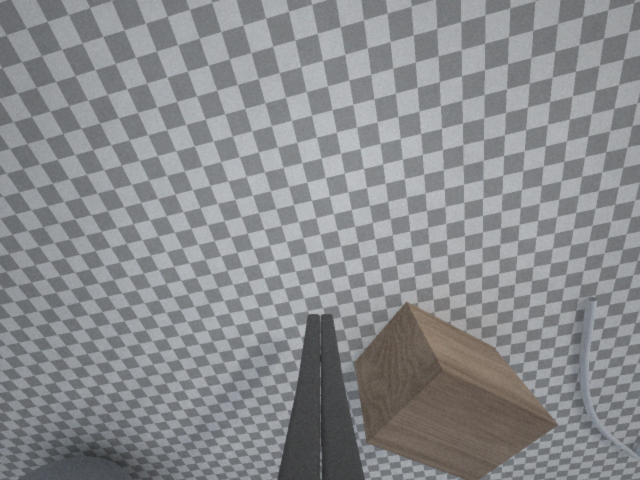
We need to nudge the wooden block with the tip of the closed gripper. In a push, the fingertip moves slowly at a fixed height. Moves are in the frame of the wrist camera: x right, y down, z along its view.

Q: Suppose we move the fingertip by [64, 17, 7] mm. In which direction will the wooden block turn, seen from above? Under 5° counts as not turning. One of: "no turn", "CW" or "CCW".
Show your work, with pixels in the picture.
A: The push goes from [320, 322] to [445, 350].
In the picture, it goes mostly right.
The center of mass is at [438, 388].
The push's line passes above the center of mass.
Pushing right, above the center of mass, turns it clockwise.
Answer: CW
